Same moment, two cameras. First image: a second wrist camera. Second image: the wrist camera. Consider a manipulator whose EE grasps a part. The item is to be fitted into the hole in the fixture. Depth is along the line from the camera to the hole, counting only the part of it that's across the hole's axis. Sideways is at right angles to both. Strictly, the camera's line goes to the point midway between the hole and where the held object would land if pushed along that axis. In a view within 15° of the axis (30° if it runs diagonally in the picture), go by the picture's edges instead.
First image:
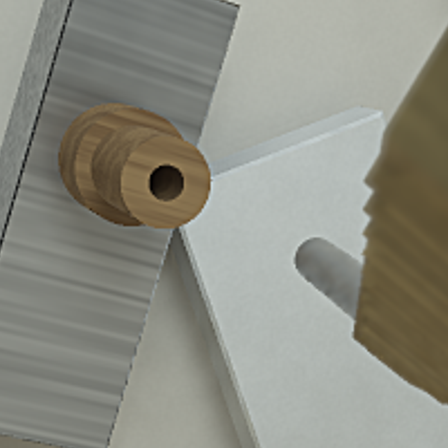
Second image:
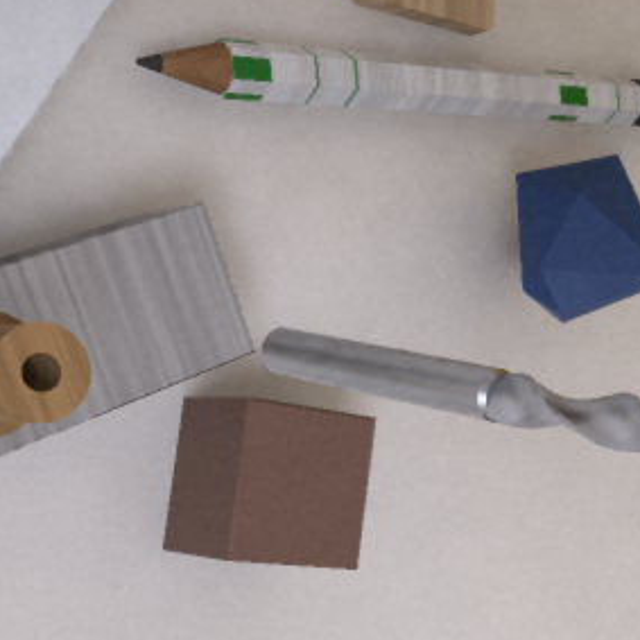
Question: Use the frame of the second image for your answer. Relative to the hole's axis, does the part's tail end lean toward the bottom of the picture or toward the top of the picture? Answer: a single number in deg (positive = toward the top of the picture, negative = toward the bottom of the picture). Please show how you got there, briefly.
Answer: Leading end at (278, 349)
30 mm back along its center line: (539, 404)
If it were straight, that would be at (515, 339)
The difference has a component of 66.2 px toward the bottom of the picture
At about 14.58 px/mm, that's 66.2 / 14.58 = 4.5 mm
Its tail end leans asin(4.5 / 30) = 9° that way, so its leading end points toward the top of the picture
=> -9
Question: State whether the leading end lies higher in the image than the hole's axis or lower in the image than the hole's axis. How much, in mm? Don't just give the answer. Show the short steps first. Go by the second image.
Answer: Leading end at (278, 349), hole at (41, 372)
Gap along the axis ≈ 46.6 mm
Pushed straight in, it lands at (44, 360)
Its miss has a component of 11.9 px toward the top of the picture
Scale that way ≈ 9.36 px/mm
Offset = 11.9 / 9.36 = 1.3 mm
=> Higher, 1.3 mm
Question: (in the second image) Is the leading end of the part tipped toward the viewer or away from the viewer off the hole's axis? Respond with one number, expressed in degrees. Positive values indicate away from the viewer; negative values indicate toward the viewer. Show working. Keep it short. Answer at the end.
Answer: Leading end at (278, 349)
30 mm back along its center line: (539, 404)
If it were straight, that would be at (515, 339)
The difference has a component of 25.3 px away from the viewer
At about 10.95 px/mm, that's 25.3 / 10.95 = 2.3 mm
Its tail end leans asin(2.3 / 30) = 4° that way, so its leading end points toward the viewer
=> -4
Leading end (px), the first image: (315, 258)
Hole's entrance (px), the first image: (166, 183)
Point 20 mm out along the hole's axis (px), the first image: (217, 206)
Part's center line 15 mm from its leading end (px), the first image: (353, 287)
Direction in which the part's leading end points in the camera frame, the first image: [-0.23, -0.18, 0.96]
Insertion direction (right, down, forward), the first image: [-0.39, -0.20, 0.90]
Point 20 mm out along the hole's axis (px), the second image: (127, 369)
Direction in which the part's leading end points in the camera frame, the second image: [-0.76, -0.15, 0.63]
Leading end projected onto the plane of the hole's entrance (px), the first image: (173, 192)
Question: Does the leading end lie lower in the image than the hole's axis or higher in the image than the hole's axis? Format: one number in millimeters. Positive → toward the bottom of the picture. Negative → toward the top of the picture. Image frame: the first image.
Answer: 0.6
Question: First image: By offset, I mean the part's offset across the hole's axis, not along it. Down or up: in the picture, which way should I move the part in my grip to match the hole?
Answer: up
